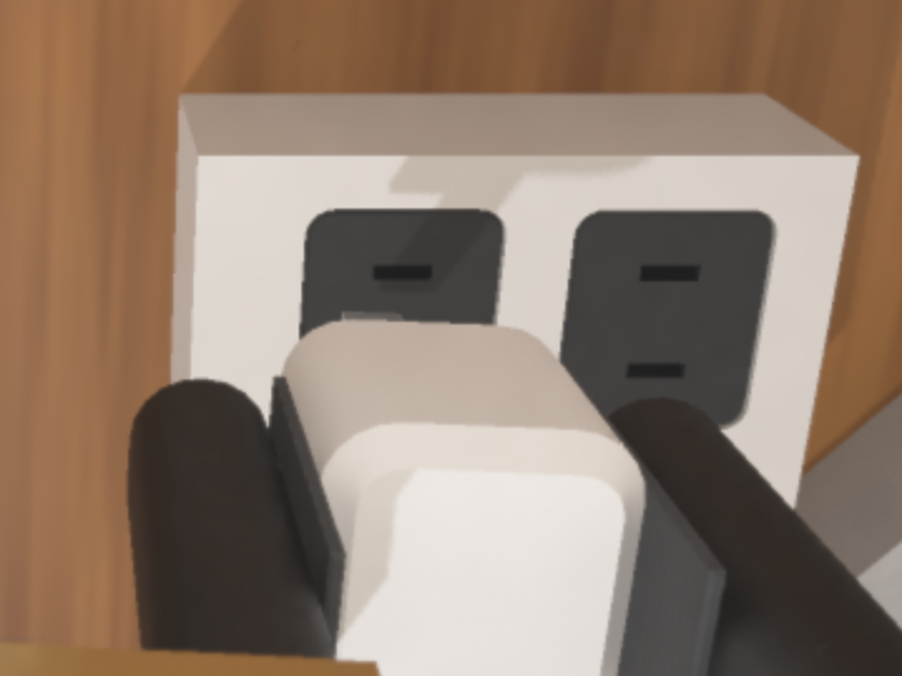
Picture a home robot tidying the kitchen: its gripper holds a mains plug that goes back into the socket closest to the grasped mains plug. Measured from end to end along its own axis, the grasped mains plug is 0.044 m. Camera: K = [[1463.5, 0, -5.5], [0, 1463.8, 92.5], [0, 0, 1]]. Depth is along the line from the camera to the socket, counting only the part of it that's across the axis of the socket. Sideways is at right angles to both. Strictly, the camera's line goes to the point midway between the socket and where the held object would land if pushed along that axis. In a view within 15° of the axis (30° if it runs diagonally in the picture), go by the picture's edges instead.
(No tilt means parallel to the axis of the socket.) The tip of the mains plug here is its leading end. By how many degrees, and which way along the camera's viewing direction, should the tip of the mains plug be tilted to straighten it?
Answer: 3° toward the camera
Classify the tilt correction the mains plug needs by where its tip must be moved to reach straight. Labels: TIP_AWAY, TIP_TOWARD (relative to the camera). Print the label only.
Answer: TIP_TOWARD
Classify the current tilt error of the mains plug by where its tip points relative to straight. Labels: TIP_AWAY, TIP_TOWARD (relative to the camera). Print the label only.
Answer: TIP_AWAY
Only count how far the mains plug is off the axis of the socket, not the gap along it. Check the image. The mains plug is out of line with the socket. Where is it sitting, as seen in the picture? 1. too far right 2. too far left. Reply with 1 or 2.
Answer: 2
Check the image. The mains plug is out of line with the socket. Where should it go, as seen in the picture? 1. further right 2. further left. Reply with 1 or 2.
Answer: 1
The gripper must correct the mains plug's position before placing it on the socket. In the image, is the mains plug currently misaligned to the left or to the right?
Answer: To the left
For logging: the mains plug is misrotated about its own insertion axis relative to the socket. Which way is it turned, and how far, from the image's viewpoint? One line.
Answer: clockwise 2 degrees
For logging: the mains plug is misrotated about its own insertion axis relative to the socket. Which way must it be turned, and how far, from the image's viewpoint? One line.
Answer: counterclockwise 2 degrees
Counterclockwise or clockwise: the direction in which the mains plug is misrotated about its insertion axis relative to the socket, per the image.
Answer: clockwise
